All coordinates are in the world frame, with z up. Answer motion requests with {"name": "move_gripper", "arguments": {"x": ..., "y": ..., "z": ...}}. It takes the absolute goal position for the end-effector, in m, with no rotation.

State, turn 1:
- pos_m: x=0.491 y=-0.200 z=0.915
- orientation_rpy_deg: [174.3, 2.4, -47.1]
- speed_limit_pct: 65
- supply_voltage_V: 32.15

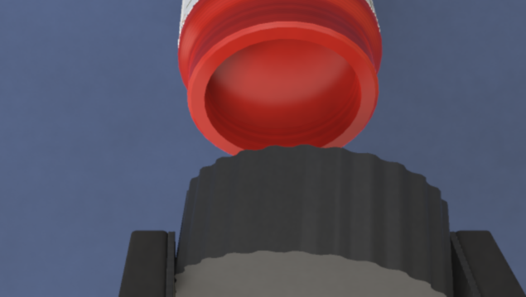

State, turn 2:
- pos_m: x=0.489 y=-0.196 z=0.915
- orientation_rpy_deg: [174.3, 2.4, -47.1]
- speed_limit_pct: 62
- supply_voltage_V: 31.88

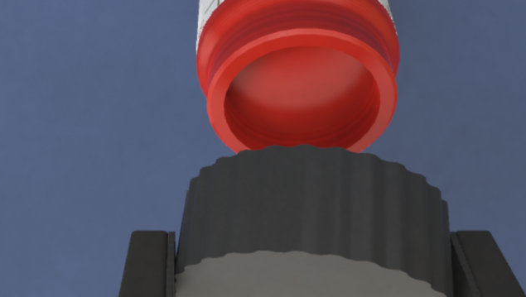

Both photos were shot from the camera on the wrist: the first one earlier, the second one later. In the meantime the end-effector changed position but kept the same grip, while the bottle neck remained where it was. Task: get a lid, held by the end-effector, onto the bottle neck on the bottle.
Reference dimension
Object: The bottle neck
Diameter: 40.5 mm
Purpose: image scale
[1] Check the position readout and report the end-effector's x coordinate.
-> 0.489 m

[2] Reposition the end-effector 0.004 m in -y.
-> {"name": "move_gripper", "arguments": {"x": 0.489, "y": -0.200, "z": 0.915}}

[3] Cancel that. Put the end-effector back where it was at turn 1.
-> {"name": "move_gripper", "arguments": {"x": 0.491, "y": -0.200, "z": 0.915}}
